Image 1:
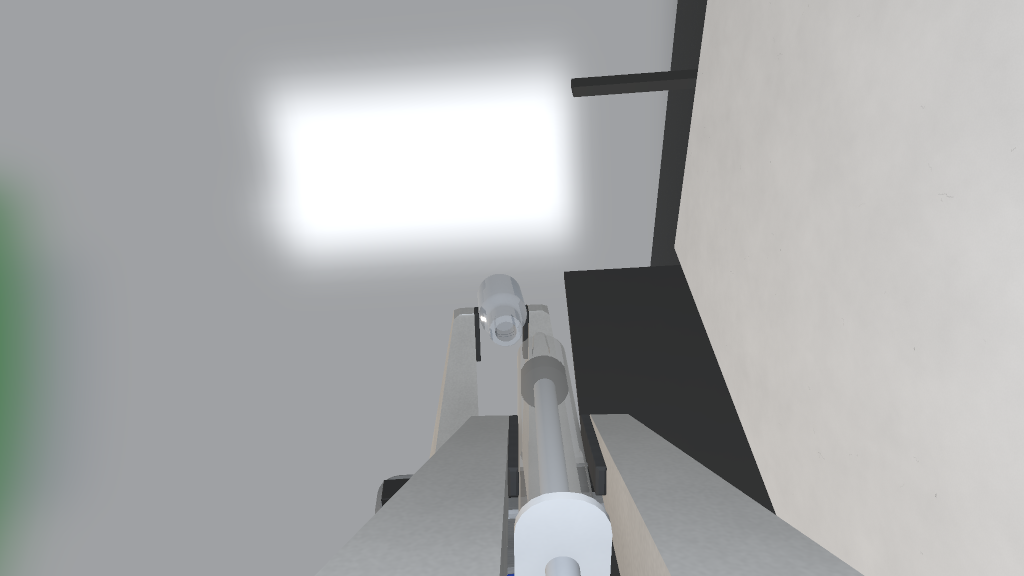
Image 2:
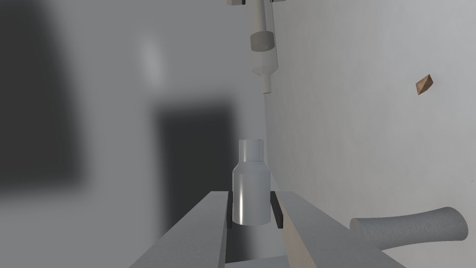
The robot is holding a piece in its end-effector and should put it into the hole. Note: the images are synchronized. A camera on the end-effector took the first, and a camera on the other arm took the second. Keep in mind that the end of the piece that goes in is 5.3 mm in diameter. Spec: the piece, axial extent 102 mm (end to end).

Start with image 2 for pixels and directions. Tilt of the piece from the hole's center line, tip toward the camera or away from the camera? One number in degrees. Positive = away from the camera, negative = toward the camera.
1

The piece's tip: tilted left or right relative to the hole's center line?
Right

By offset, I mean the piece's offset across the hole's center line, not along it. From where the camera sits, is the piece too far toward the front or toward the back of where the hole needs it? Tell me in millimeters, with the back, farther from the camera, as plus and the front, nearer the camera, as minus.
+8.7 mm

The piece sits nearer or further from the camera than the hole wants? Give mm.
Further, 8.7 mm.
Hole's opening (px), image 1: (505, 331)
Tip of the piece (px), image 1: (539, 338)
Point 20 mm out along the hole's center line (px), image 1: (510, 357)
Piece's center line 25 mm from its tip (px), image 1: (543, 378)
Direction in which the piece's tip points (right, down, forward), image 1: [0.01, -0.34, 0.94]
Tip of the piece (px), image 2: (267, 93)
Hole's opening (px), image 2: (251, 139)
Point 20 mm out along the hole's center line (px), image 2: (251, 98)
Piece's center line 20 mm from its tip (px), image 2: (263, 54)
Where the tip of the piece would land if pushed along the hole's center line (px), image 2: (267, 140)
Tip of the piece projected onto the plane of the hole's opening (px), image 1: (530, 309)

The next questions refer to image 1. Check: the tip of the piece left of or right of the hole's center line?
Right

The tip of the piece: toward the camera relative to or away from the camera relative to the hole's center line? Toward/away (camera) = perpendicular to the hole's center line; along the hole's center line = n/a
Toward

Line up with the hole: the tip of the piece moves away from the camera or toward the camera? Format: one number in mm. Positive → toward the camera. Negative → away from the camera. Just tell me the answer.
-6.1

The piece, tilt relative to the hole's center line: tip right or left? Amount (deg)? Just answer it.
5° right
